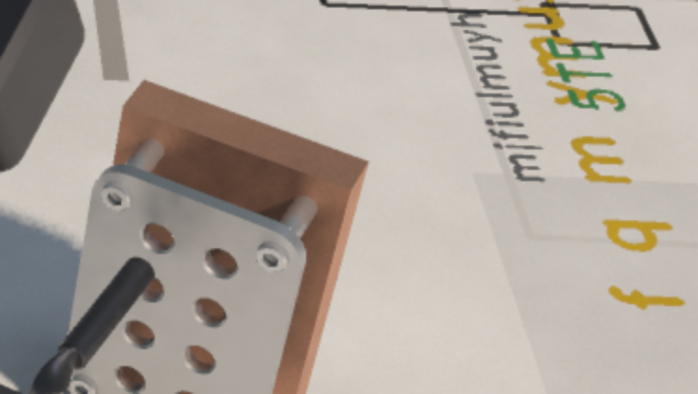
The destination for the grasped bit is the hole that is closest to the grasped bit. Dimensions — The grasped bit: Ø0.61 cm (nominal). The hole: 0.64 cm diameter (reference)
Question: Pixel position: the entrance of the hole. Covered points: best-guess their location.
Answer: [156, 238]
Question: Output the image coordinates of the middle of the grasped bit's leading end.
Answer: [141, 268]
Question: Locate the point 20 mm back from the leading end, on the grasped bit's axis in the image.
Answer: [95, 327]
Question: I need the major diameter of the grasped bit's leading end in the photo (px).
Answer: 25
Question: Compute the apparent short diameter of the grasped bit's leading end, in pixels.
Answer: 18
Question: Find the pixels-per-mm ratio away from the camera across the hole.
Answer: 3.7
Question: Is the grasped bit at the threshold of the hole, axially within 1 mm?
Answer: no
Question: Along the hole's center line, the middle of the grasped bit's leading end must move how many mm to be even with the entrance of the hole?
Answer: 7 mm
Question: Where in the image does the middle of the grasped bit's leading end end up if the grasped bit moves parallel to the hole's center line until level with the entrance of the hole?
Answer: [155, 249]
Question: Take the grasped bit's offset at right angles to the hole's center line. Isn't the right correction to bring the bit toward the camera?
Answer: Yes
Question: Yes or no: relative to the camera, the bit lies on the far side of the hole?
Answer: Yes
